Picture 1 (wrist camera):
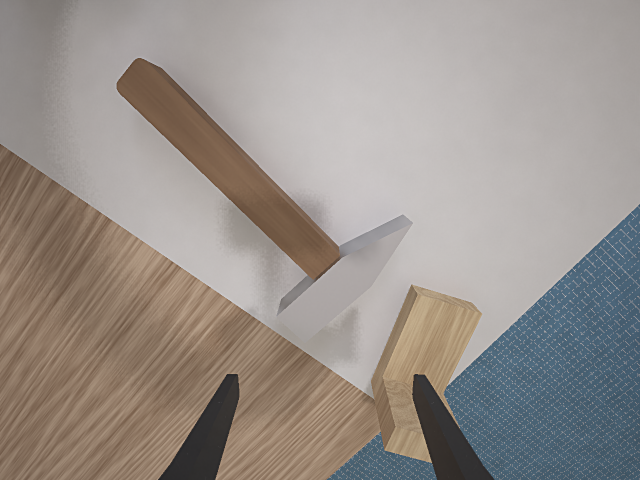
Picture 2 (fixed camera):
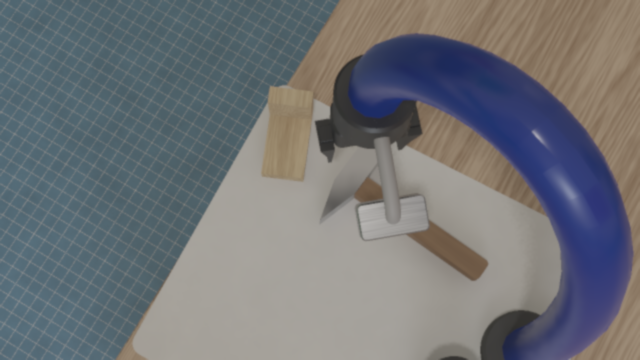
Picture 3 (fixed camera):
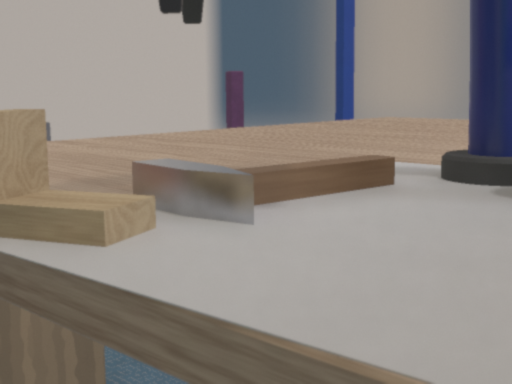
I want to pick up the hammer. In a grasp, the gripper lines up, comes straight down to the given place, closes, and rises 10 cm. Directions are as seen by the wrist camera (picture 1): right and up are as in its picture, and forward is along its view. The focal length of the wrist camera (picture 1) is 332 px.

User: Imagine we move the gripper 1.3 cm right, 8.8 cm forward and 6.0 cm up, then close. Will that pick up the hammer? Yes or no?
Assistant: No

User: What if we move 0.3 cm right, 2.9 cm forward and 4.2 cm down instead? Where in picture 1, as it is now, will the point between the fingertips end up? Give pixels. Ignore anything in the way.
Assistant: (331, 443)

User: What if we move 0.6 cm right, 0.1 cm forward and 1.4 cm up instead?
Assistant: (340, 348)
